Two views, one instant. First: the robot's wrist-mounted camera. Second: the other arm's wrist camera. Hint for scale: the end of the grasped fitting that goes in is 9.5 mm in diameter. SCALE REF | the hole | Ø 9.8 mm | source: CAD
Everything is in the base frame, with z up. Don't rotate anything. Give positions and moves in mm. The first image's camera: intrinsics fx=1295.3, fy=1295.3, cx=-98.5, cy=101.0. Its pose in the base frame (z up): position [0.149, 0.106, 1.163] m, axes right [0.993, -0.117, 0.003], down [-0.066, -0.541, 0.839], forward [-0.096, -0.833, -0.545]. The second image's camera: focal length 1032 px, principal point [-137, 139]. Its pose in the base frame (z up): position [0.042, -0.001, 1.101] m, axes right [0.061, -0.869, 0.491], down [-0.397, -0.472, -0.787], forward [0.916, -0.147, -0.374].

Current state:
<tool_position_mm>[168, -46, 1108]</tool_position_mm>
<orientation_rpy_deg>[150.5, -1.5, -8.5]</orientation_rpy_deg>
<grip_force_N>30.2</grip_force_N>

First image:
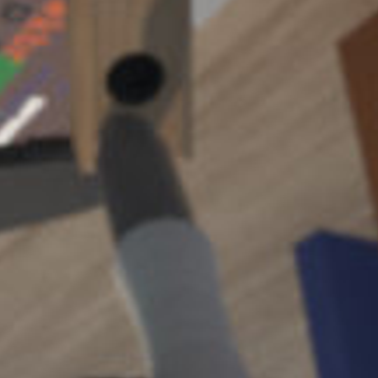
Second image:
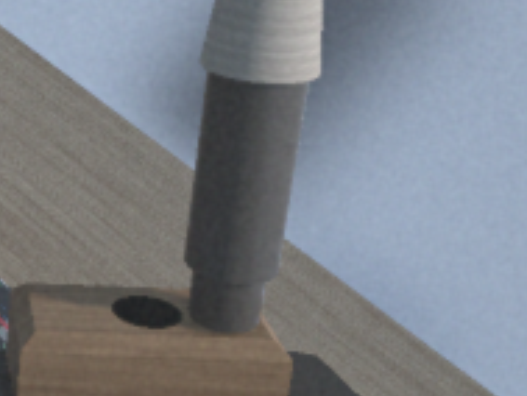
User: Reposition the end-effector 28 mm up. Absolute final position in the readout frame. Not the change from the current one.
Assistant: [168, -46, 1136]
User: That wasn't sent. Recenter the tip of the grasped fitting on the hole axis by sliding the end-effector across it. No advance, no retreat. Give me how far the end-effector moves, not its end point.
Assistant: [2, 9, -5]
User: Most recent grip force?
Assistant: 30.2 N
